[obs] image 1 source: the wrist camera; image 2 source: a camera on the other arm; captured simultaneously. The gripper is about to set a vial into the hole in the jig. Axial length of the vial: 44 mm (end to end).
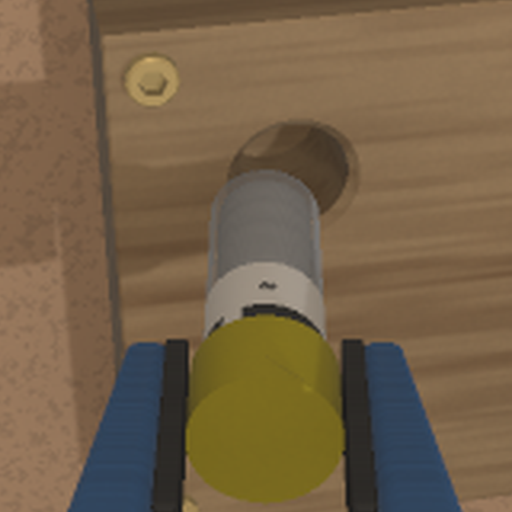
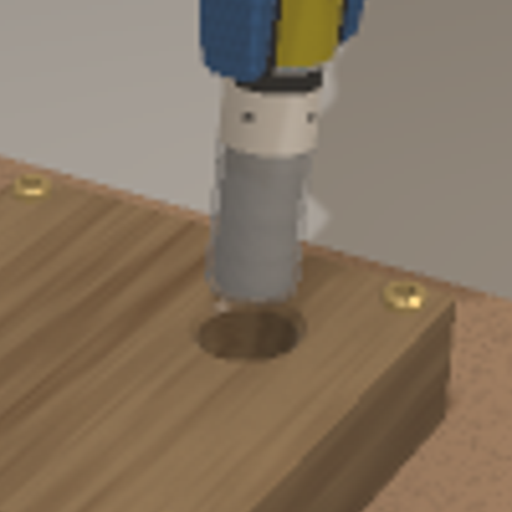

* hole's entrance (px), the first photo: (293, 180)
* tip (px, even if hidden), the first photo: (264, 212)
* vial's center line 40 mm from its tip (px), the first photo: (264, 415)
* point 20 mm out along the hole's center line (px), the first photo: (328, 267)
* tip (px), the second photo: (250, 288)
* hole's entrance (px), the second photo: (247, 328)
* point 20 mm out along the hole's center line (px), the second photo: (247, 200)
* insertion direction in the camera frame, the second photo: [0.05, 0.75, 0.66]
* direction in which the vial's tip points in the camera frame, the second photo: [-0.05, 0.83, 0.55]
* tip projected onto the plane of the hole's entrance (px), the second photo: (250, 310)
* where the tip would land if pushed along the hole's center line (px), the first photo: (259, 198)
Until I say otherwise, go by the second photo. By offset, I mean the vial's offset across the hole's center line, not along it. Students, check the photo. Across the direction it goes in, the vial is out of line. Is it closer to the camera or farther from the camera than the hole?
Farther
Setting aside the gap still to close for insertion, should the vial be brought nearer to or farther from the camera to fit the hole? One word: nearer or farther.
nearer
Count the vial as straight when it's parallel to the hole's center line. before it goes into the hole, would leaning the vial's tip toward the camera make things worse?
yes
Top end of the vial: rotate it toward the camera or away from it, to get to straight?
Toward
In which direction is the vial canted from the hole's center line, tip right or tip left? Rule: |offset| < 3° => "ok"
left
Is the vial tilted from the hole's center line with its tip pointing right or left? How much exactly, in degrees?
left, 6°
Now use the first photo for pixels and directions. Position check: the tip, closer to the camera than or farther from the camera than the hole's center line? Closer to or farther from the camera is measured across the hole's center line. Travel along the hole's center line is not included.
farther
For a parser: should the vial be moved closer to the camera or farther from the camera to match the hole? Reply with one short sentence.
It should be moved closer to the camera.
